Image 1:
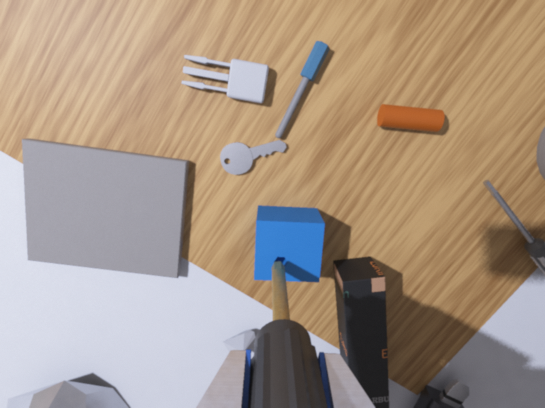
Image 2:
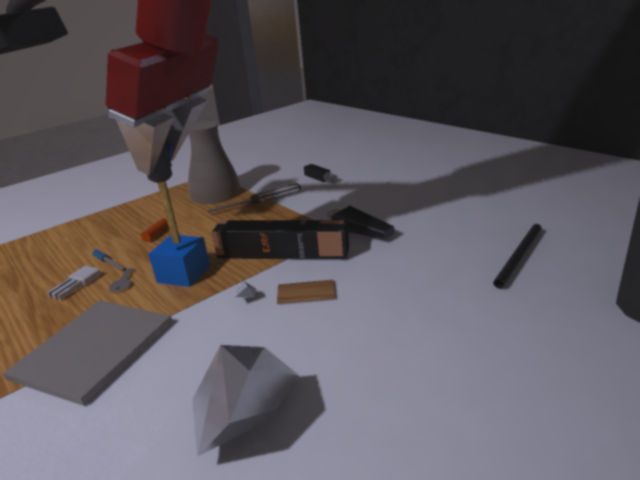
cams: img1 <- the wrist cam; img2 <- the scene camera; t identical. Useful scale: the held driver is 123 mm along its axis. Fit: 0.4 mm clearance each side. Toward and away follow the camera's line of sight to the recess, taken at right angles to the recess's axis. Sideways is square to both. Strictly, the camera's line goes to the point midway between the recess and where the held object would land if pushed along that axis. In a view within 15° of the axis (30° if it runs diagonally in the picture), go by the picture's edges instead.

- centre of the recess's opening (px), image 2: (180, 248)
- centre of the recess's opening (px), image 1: (280, 262)
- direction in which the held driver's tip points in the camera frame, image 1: [-0.01, -0.26, 0.97]
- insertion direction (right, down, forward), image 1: [-0.01, -0.26, 0.97]
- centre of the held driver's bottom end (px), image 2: (177, 242)

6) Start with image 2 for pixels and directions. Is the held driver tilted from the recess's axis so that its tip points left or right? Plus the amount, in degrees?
0.0°
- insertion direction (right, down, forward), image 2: [0.08, 0.87, 0.49]
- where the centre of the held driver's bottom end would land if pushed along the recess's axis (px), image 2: (178, 248)
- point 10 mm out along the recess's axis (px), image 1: (281, 270)
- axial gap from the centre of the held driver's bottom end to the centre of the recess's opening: 6.8 mm

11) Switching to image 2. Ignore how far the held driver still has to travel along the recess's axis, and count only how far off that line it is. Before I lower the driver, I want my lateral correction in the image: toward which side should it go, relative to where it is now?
The right.

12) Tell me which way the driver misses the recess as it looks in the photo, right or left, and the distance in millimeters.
Left, 1.6 millimeters
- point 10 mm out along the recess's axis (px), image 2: (178, 238)
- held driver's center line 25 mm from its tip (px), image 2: (171, 219)
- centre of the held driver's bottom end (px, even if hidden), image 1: (278, 266)

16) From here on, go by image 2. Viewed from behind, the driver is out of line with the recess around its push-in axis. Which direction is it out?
Counterclockwise

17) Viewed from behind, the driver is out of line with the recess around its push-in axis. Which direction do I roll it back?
Clockwise
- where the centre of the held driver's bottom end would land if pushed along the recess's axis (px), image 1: (277, 261)
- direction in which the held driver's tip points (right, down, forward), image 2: [0.08, 0.87, 0.49]
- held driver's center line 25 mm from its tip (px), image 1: (279, 288)
